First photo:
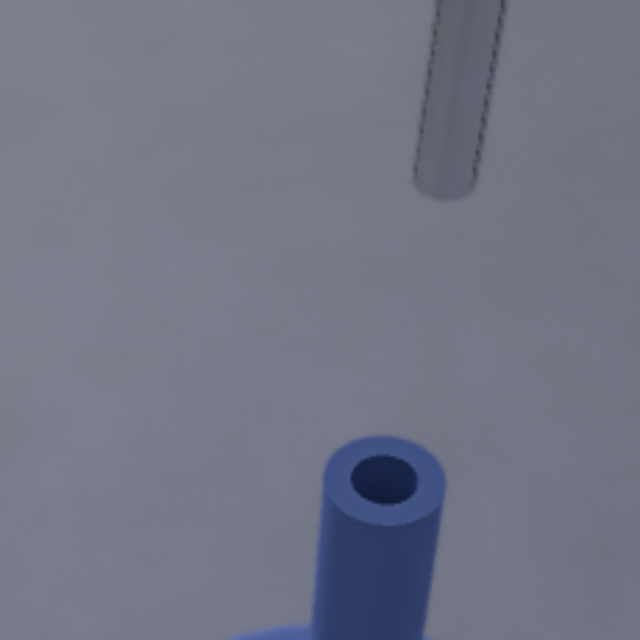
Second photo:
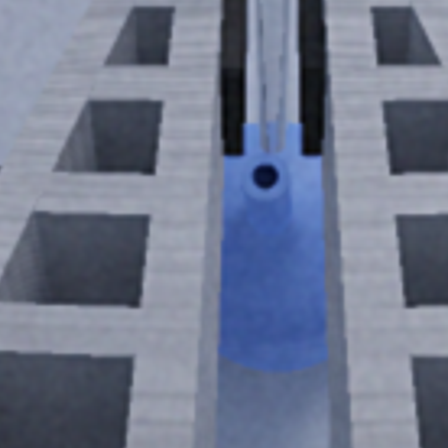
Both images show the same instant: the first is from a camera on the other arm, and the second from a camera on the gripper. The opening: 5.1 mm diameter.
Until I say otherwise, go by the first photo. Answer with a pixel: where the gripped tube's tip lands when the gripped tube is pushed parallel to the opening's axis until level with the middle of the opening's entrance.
[406, 464]
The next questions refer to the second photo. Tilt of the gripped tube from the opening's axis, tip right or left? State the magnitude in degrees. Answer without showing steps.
left, 2°
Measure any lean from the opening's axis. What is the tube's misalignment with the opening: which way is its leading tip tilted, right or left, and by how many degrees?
Left, 2 degrees
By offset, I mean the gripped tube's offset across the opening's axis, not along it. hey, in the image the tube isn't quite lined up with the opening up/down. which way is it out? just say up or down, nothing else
down
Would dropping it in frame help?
No
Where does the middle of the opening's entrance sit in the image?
[265, 176]
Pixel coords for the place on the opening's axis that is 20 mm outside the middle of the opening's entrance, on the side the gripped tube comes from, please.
[261, 146]
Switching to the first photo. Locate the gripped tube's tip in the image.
[443, 179]
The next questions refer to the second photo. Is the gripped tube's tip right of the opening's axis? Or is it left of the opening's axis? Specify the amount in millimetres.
right, 2.1 mm
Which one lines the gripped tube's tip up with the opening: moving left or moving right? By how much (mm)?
left, 2.1 mm
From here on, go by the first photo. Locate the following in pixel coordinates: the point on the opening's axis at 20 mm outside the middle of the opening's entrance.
[409, 274]
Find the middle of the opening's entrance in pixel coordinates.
[384, 479]
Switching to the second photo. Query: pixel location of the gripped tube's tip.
[272, 141]
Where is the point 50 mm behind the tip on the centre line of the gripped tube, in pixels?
[272, 39]
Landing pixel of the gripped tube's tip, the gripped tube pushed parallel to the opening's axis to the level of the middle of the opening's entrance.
[276, 181]
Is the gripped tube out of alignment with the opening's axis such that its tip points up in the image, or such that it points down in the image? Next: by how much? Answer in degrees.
up, 1°
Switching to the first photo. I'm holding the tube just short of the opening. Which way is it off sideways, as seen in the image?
Right.
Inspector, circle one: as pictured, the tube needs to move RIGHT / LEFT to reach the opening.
Left
